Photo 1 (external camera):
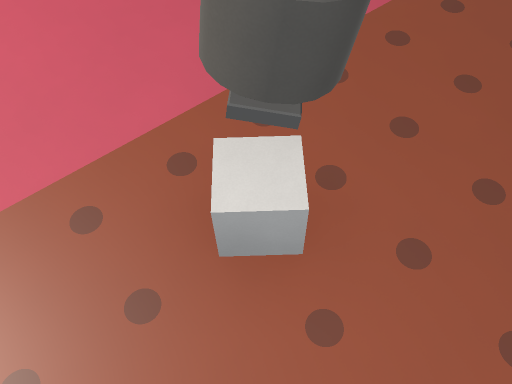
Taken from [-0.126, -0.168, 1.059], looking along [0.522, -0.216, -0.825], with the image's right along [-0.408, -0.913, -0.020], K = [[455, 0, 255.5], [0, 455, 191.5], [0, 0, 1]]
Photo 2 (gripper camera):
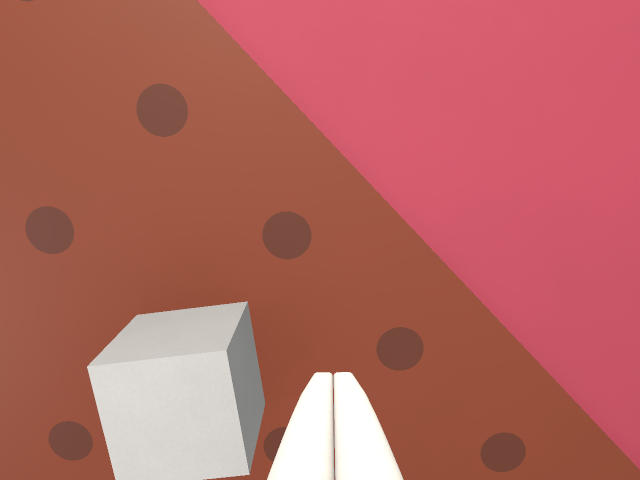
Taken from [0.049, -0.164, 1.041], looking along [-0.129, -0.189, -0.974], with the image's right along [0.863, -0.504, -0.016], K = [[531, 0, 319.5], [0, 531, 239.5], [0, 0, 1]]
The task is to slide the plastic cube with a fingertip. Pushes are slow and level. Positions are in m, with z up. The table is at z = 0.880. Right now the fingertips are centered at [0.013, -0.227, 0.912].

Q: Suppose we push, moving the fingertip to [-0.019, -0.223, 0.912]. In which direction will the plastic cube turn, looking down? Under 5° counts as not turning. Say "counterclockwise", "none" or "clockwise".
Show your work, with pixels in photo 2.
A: The push goes from [333, 395] to [223, 436].
In photo 2, it goes mostly left.
The center of mass is at [188, 387]. Projected to the push's height, it's at [174, 413].
The push's line passes below the center of mass.
Pushing left, below the center of mass, turns it clockwise.
Answer: clockwise

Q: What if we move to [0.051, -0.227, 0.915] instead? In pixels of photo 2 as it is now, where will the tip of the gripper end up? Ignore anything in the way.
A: [462, 333]

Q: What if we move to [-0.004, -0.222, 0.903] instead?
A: [271, 389]

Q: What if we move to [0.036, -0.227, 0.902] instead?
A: [404, 339]

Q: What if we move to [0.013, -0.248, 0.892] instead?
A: [366, 415]
